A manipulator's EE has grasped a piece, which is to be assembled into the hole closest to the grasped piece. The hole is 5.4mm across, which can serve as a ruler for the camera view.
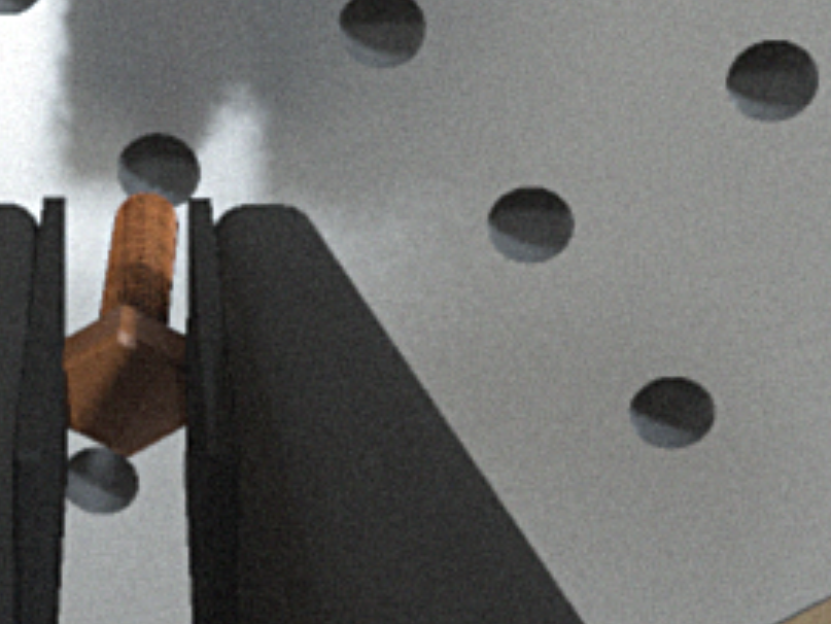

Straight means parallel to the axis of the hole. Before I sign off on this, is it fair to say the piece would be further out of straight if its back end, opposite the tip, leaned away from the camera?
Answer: No
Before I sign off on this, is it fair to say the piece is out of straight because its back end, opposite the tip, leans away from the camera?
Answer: No
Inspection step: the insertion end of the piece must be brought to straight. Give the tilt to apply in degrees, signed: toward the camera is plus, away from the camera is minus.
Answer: 3°
